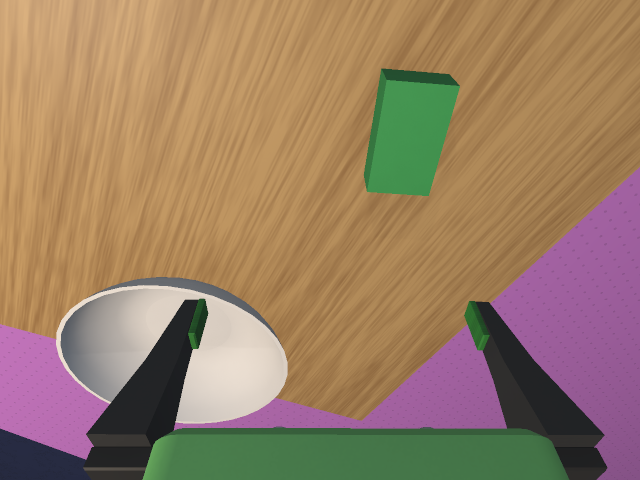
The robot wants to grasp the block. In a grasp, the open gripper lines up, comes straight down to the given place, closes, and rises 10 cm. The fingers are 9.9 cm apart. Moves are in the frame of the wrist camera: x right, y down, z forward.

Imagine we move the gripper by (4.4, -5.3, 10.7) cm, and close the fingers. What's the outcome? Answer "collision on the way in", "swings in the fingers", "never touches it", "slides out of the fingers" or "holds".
never touches it
